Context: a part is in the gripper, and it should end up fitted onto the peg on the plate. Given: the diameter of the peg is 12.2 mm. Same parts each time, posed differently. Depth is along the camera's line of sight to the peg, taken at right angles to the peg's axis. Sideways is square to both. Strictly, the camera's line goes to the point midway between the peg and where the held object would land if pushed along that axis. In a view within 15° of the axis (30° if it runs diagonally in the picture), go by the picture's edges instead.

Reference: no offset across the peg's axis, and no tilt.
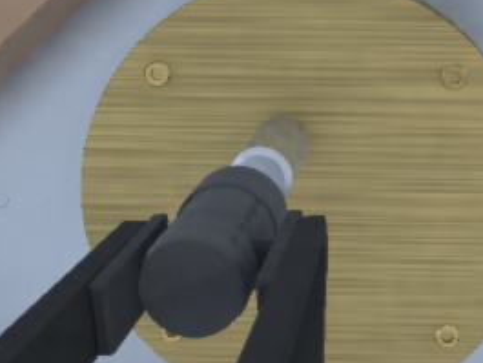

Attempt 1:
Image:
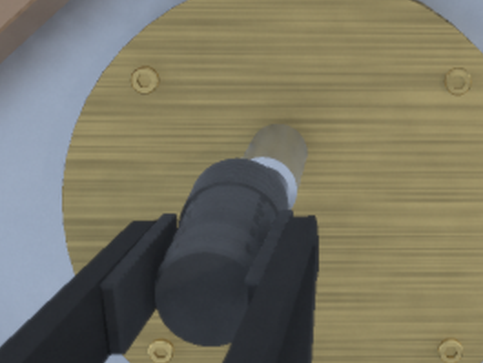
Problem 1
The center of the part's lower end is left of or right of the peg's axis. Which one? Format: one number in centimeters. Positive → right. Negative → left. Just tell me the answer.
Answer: -0.3

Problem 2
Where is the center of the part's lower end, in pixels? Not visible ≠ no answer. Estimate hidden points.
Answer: [239, 204]

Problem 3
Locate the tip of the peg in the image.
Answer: [262, 191]

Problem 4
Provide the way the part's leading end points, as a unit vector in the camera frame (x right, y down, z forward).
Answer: [-0.03, -0.36, 0.93]
